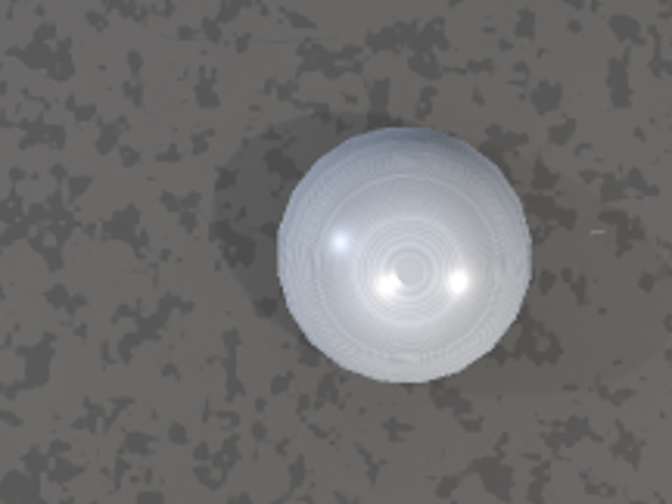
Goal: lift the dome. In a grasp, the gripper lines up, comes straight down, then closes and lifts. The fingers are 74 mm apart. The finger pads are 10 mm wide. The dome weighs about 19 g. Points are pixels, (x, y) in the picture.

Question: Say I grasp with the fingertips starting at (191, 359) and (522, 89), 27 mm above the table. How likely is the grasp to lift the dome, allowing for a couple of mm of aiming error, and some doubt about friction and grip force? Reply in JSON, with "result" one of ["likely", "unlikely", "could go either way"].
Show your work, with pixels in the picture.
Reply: Way in: clear.
Between the pads: nothing. They close 4 mm short of it.
Answer: {"result": "unlikely"}
